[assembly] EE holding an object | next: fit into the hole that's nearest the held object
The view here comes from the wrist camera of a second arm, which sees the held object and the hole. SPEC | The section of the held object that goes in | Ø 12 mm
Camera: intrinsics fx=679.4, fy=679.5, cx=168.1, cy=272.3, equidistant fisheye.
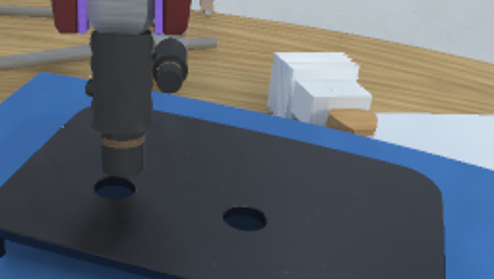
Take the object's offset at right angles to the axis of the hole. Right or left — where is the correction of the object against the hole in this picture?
Left
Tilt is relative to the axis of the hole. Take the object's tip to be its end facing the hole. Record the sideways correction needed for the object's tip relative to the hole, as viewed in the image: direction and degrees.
Left, 2°
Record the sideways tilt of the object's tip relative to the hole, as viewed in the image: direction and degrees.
Right, 2°
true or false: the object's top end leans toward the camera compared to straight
false
